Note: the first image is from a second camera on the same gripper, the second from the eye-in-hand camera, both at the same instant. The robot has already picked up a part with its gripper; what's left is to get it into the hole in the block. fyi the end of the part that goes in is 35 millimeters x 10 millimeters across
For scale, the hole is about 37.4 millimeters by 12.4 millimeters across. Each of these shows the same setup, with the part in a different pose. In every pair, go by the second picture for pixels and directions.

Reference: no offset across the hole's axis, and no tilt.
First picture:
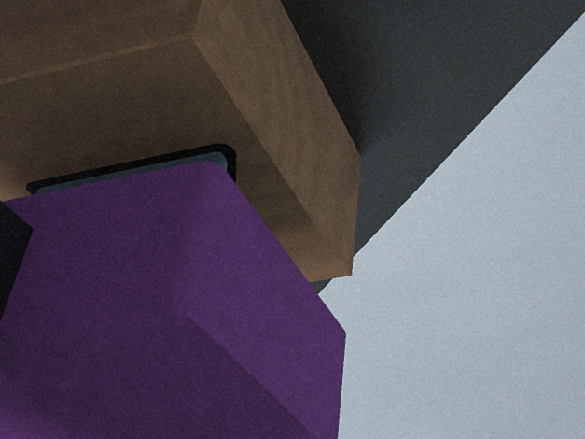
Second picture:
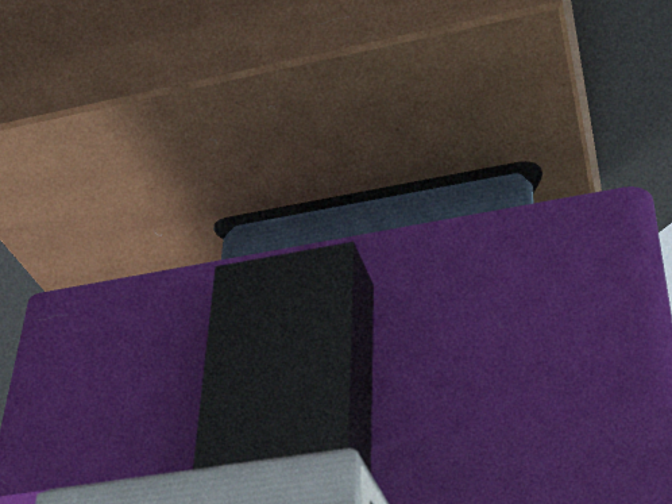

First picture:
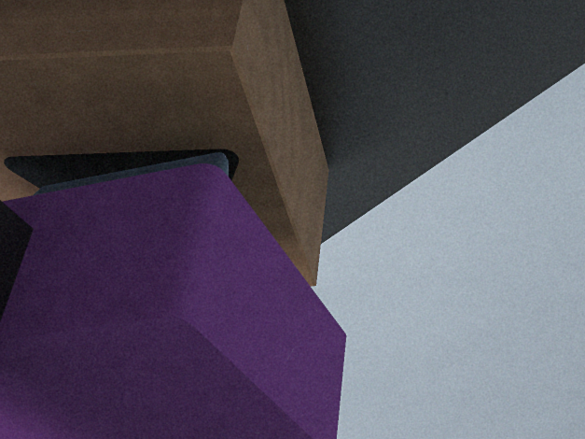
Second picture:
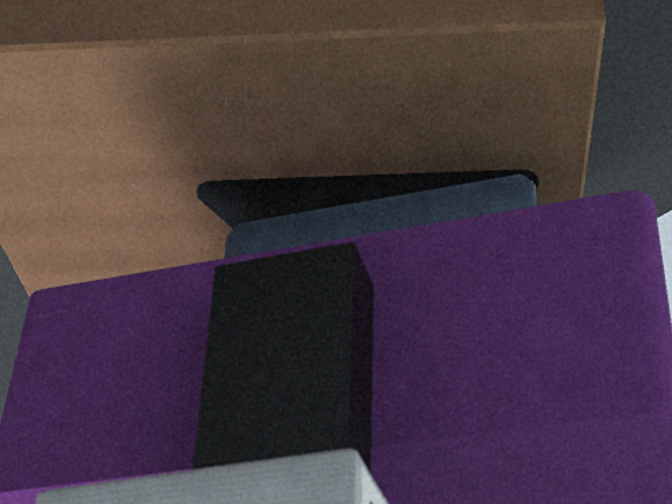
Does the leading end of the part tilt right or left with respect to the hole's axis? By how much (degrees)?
right, 1°
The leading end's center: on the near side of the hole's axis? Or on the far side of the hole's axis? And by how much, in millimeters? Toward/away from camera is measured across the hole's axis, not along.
far side, 1 mm
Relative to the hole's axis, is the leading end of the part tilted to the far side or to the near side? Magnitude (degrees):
0°
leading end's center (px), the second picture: (386, 227)
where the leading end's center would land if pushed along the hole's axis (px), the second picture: (386, 222)
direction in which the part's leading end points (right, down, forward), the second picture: [0.01, -0.85, 0.52]

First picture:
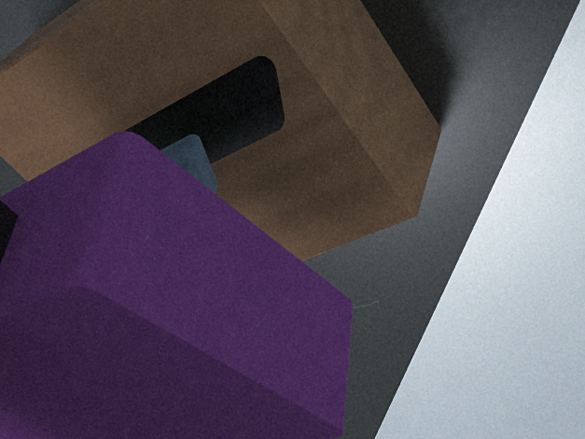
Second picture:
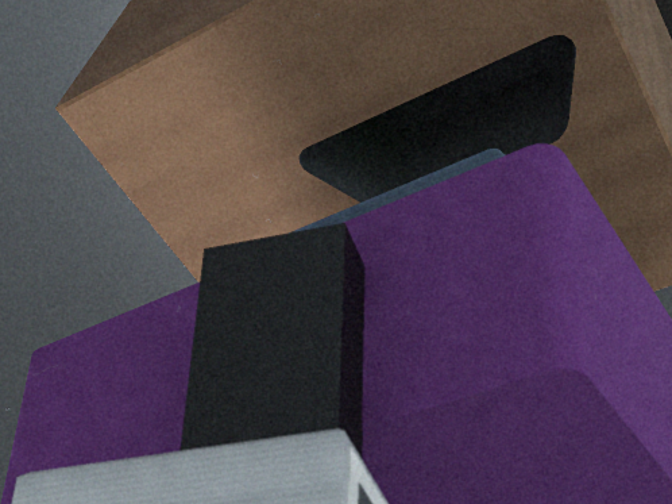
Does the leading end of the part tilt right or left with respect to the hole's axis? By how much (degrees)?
left, 10°
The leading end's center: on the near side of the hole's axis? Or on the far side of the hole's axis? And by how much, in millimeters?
far side, 3 mm
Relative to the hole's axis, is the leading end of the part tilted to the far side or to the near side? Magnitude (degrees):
near side, 11°
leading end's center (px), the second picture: (383, 227)
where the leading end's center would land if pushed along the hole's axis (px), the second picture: (404, 147)
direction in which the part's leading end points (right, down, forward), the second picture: [0.00, -0.85, 0.53]

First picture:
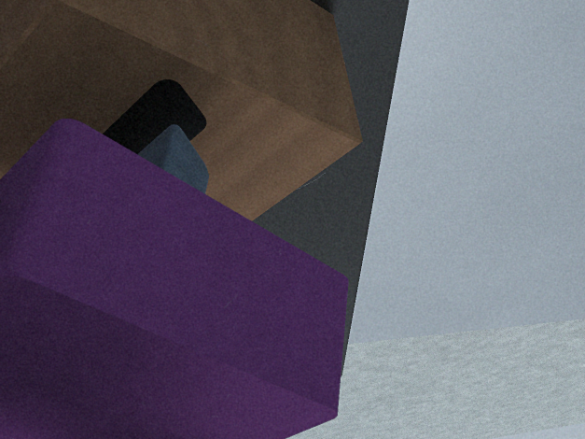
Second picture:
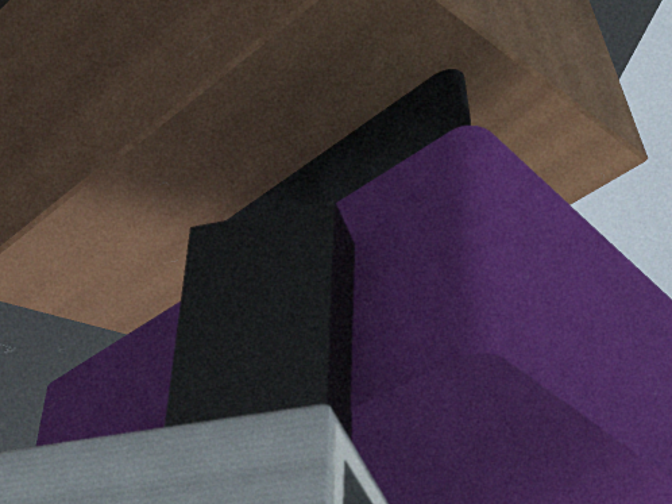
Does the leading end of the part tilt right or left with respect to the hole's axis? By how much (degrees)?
right, 12°
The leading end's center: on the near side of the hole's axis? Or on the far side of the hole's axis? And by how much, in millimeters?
near side, 1 mm
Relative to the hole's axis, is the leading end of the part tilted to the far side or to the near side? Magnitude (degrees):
far side, 12°
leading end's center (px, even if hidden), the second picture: (382, 227)
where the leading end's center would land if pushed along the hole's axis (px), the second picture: (365, 163)
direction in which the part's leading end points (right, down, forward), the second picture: [0.00, -0.85, 0.53]

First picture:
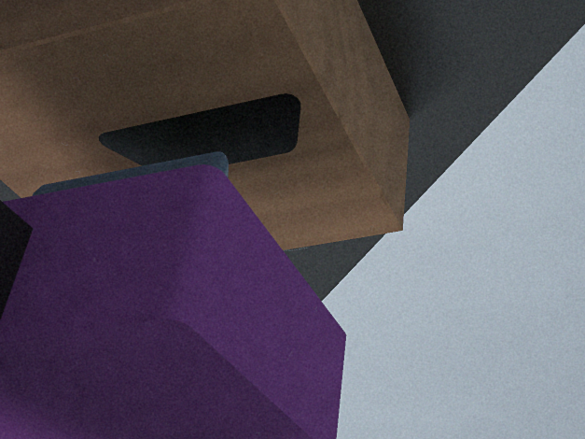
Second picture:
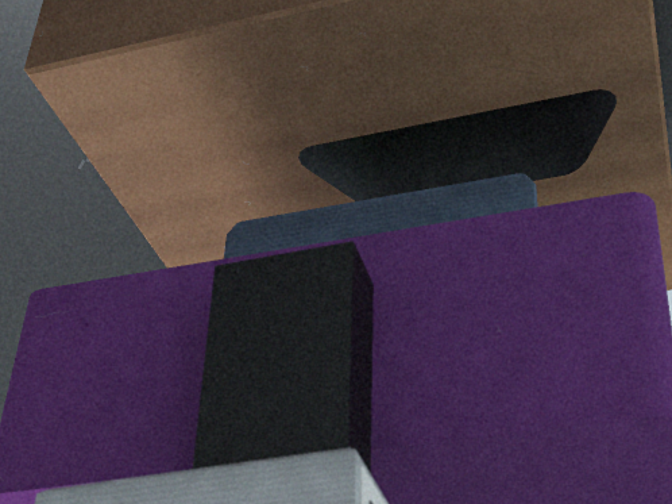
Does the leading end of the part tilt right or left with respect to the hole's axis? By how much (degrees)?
0°
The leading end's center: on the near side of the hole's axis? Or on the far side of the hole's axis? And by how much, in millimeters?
near side, 1 mm
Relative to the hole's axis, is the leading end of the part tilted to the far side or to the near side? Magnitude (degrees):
0°
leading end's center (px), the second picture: (386, 226)
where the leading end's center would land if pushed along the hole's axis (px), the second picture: (389, 152)
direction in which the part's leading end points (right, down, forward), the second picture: [0.02, -0.86, 0.51]
